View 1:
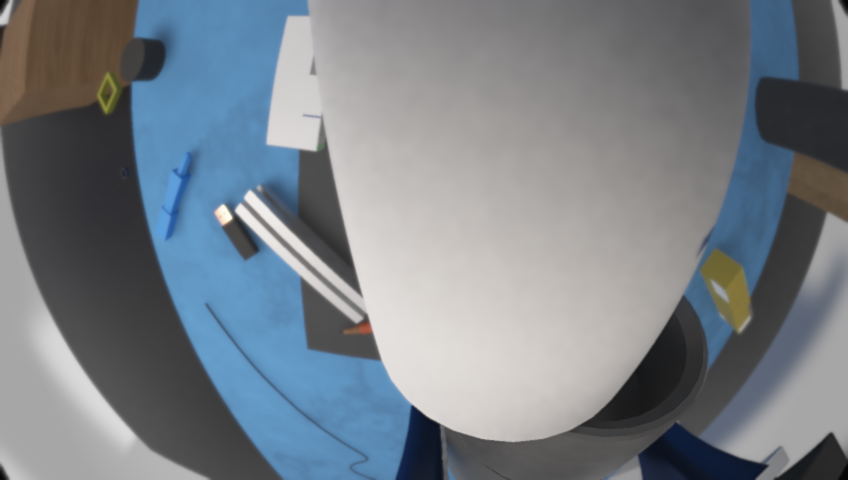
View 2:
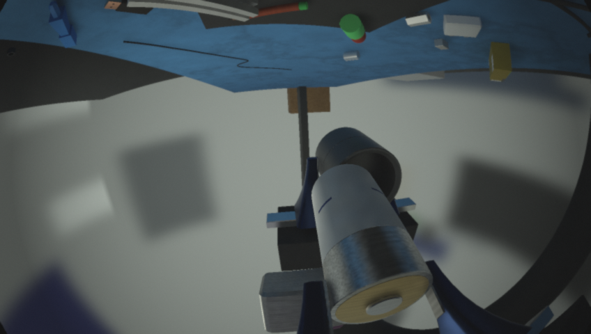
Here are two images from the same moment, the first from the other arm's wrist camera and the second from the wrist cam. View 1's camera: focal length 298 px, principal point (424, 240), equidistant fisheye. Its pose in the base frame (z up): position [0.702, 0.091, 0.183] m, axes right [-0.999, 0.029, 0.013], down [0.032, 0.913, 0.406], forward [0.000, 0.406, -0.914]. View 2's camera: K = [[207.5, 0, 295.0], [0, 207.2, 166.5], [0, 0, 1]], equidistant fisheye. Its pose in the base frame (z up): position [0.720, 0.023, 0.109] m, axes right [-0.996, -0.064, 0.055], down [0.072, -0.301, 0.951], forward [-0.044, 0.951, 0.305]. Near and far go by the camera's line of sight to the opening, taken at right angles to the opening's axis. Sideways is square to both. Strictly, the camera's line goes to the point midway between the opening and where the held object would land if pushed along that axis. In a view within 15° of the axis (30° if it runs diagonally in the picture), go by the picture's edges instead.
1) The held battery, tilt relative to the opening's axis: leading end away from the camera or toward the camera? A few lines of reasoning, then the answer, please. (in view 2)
If it were straight, the held battery would be seen about 35° from end-on
It's seen about 37° from end-on
Its back end leans 37 - 35 = 2° away from the camera, so its leading end points toward the camera
So: Toward
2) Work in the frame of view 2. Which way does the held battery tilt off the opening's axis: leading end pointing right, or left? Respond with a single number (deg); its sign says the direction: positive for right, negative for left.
4
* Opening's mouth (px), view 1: (591, 305)
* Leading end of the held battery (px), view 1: (508, 316)
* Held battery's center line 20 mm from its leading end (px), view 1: (528, 161)
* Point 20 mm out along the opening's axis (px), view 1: (630, 172)
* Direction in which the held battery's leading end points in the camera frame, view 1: [0.07, 0.84, 0.55]
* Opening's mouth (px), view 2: (367, 185)
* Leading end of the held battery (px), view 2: (343, 192)
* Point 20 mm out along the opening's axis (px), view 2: (383, 206)
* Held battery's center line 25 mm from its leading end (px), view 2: (356, 226)
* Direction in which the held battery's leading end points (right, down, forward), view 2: [-0.03, -0.45, 0.89]
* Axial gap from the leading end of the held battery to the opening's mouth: 1.5 mm
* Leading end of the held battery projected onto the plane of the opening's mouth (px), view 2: (342, 191)
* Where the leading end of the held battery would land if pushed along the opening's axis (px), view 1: (507, 324)
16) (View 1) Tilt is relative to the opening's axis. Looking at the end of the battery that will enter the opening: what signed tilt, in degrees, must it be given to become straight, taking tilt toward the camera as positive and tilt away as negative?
4°
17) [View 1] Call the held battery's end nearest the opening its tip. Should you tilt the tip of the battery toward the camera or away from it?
toward
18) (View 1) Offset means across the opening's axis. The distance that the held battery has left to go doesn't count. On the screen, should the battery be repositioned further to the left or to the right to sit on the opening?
It should be repositioned further to the right.
